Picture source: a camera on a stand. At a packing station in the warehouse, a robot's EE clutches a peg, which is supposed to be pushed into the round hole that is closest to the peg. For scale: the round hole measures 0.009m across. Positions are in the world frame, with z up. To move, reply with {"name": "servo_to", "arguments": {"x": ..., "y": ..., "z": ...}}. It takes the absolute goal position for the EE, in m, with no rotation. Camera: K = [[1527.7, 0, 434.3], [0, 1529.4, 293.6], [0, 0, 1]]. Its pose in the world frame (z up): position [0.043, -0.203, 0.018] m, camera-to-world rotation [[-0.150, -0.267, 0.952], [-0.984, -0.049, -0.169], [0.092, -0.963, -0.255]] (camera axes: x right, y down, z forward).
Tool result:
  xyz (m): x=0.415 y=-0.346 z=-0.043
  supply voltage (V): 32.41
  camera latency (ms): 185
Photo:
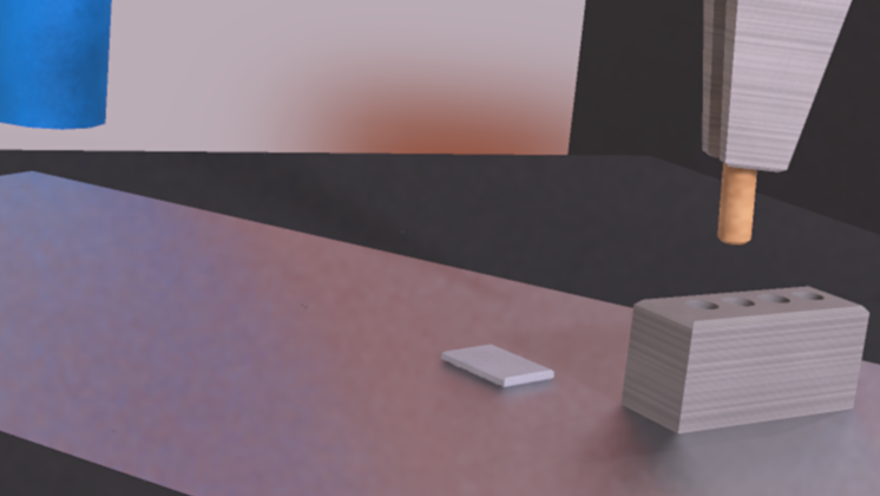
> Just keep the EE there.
{"name": "servo_to", "arguments": {"x": 0.415, "y": -0.346, "z": -0.043}}
